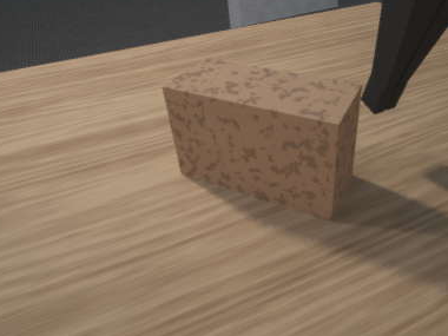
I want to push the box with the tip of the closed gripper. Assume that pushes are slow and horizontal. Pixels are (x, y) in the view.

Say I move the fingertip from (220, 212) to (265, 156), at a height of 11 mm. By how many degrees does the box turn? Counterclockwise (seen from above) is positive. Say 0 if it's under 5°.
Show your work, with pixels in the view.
In the view, it goes mostly up.
The center of mass is at (262, 133). Projected to the push's height, it's at (264, 157).
The push's line passes through the center of mass.
Pushing up, through the center of mass, slides it with almost no turn.
Answer: 0
